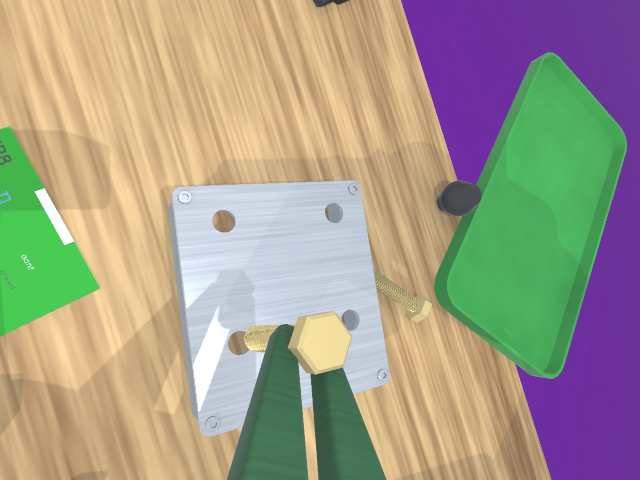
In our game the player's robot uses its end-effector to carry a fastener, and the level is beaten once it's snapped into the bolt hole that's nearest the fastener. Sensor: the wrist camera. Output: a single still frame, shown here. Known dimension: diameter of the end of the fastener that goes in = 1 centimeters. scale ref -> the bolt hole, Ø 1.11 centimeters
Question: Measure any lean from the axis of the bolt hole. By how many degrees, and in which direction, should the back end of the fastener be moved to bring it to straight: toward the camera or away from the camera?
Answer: 3°, toward the camera
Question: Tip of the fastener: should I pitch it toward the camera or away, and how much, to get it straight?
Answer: Away, 3°
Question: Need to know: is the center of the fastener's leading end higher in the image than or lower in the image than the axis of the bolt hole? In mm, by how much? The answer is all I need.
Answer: 3.4 mm higher
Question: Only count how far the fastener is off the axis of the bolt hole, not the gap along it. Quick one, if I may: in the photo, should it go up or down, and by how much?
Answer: Down, 3.4 mm
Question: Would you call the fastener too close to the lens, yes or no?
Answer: Yes
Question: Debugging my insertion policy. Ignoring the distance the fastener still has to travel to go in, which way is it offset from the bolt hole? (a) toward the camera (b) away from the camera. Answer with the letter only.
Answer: a
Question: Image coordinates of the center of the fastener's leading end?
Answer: (255, 338)
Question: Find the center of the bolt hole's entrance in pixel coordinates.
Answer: (239, 343)
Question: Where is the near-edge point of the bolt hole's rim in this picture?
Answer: (228, 340)
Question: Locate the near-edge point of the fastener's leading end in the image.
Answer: (244, 335)
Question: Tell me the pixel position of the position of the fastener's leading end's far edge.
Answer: (267, 341)
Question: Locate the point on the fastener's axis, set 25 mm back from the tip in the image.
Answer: (282, 339)
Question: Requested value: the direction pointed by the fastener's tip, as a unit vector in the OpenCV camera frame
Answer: [-0.49, 0.18, 0.86]
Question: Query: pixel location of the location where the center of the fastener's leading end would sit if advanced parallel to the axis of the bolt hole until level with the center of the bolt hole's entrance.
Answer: (231, 333)
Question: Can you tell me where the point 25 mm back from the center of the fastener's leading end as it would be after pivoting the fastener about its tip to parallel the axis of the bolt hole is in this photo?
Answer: (278, 343)
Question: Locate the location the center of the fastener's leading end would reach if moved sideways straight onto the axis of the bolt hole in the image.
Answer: (266, 350)
